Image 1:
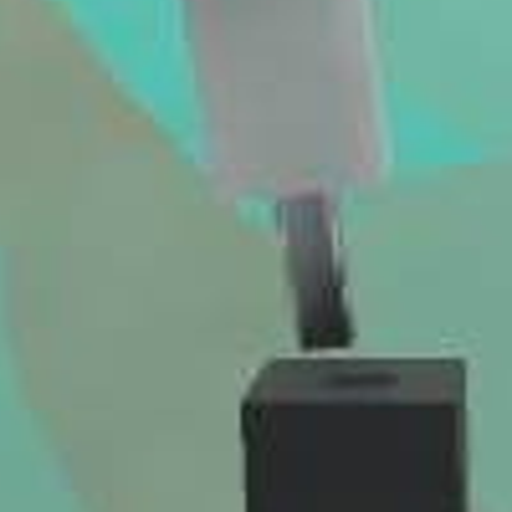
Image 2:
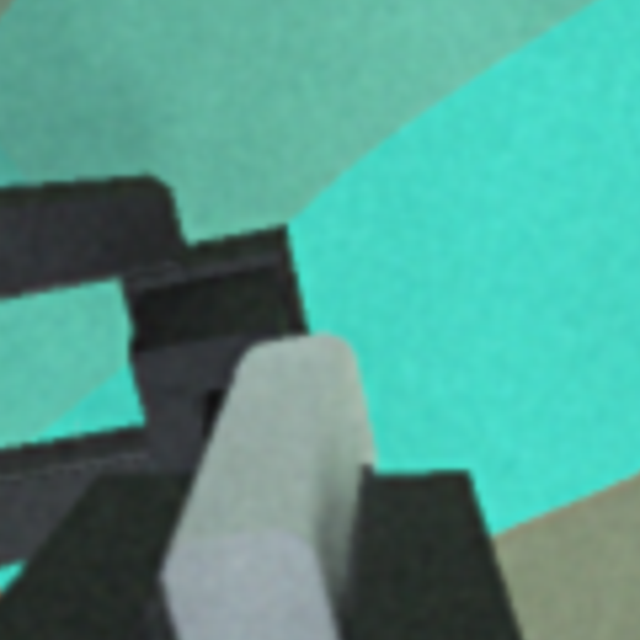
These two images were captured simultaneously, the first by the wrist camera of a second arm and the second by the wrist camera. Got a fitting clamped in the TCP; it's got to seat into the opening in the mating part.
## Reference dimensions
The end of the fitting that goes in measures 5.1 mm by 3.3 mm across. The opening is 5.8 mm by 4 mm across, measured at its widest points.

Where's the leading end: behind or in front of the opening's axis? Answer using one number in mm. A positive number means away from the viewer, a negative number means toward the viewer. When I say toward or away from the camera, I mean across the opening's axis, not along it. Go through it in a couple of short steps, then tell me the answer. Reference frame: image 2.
Image 2: leading end at (320, 366), opening at (220, 418)
Image 1: leading end at (328, 343), opening at (358, 379)
Let g be the gap along the axis, d the offset away from image 2's camera, and s the offset to the right in image 2
s ≈ 9.3 mm
In image 2 it looks -5.2 mm out along the axis: 0.43 g + 0.9 d - 0.06 s = -5.2
In image 1 it looks 2.9 mm out along the axis: 0.97 g - 0.07 d + 0.22 s = 2.9
Solving: g = 0.5 mm, d = -5.4 mm
Answer: -5.4
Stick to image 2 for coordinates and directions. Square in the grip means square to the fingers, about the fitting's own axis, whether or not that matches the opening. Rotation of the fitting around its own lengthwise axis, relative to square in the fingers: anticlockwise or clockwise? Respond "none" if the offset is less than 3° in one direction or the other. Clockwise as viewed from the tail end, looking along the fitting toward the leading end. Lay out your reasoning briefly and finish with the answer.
Across its leading end, its midline runs from (303, 369) to (338, 363)
Square in the fingers, that would run from (302, 367) to (338, 366)
So it's rolled about 10° anticlockwise
Answer: Anticlockwise
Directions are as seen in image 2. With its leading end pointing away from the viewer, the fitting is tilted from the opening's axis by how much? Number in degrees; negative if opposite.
6
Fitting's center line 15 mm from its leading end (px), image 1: (299, 165)
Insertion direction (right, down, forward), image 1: [0.00, 0.98, 0.19]
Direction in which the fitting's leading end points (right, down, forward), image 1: [0.12, 0.95, 0.28]
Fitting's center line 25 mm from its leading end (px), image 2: (297, 464)
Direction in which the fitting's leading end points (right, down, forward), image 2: [-0.03, -0.18, 0.98]
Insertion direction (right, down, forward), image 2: [-0.13, -0.28, 0.95]
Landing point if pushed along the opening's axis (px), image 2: (320, 364)
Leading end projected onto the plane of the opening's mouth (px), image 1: (328, 350)
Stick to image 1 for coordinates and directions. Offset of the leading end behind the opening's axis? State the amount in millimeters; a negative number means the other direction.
10.5
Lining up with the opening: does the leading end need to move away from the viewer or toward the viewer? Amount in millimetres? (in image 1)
10.5 mm toward
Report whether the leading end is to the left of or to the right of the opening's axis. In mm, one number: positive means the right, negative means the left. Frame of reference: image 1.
-2.3
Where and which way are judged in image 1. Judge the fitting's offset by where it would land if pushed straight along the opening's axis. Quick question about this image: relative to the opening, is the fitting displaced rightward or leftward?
It's displaced leftward.
